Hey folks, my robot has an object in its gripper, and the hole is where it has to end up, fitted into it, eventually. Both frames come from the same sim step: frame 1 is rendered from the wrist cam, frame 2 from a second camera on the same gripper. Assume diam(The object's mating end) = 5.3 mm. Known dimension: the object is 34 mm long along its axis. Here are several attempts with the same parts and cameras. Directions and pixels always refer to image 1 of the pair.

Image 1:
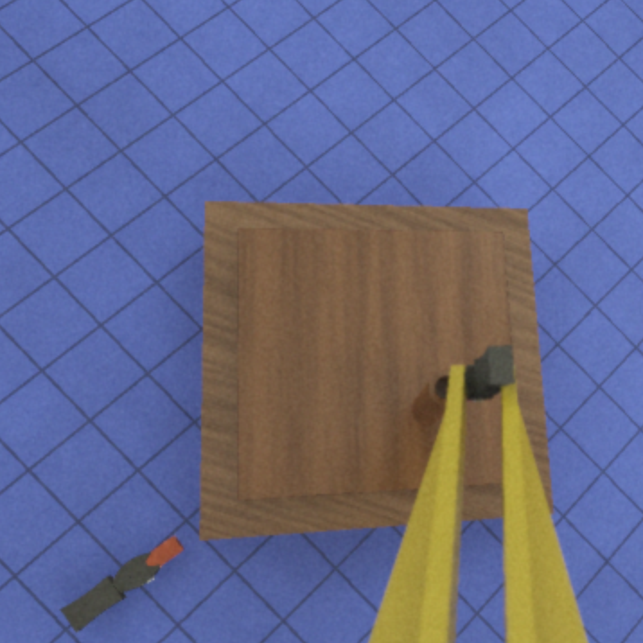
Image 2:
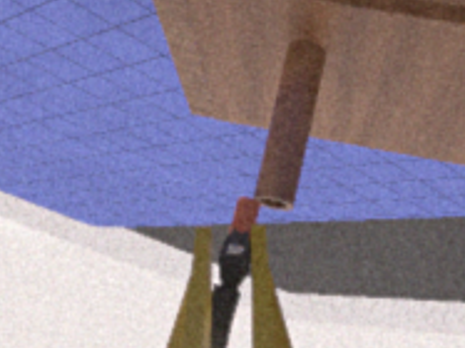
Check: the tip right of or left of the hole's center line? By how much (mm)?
Right, 5 mm
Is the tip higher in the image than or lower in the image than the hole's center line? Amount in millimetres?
Lower, 1 mm
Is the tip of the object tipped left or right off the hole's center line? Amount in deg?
Left, 1°
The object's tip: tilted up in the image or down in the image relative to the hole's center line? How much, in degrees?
0°
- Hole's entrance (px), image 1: (447, 387)
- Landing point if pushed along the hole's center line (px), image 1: (467, 392)

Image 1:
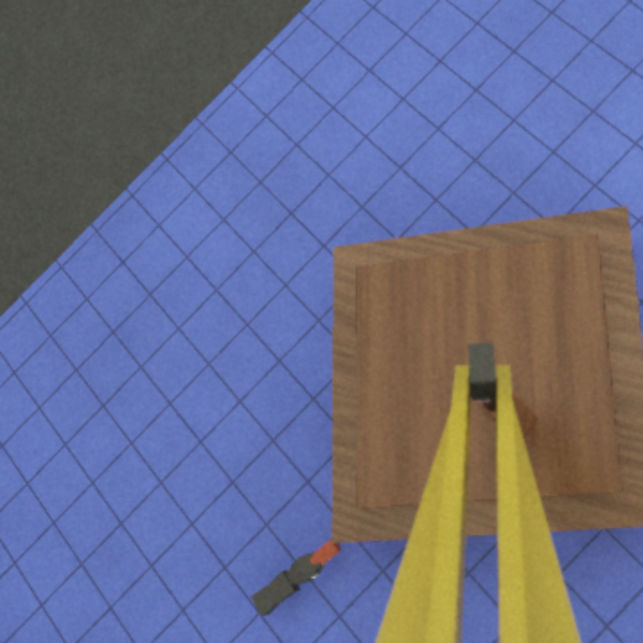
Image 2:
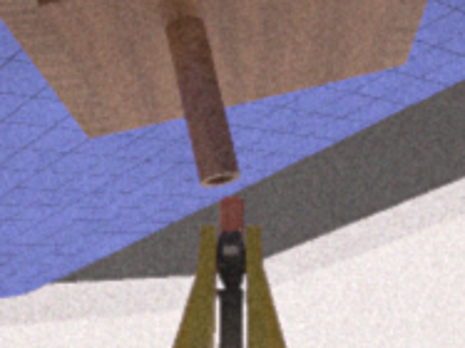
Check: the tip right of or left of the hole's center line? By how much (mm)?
Left, 2 mm
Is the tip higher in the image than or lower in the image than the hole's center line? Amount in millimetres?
Higher, 1 mm
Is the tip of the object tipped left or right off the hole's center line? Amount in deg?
Left, 13°
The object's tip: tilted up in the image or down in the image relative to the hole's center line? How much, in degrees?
0°
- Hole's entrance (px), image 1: (493, 399)
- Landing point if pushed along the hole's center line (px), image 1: (487, 395)

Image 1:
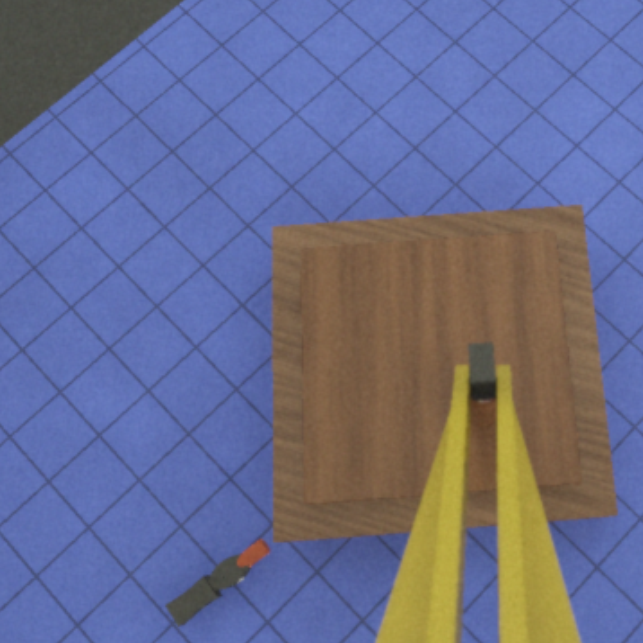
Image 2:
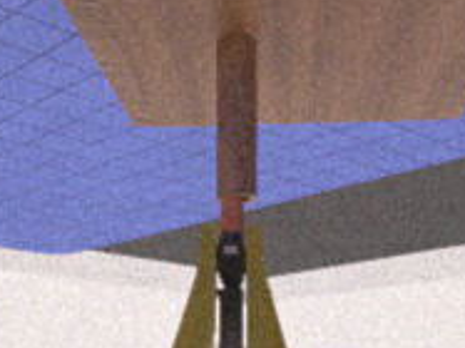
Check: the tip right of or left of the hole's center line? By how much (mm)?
Right, 1 mm
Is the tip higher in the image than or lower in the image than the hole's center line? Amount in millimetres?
Lower, 1 mm
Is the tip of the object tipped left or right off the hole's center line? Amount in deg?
0°
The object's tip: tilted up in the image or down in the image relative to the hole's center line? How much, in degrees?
0°
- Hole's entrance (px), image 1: (479, 389)
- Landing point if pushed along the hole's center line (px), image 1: (483, 392)
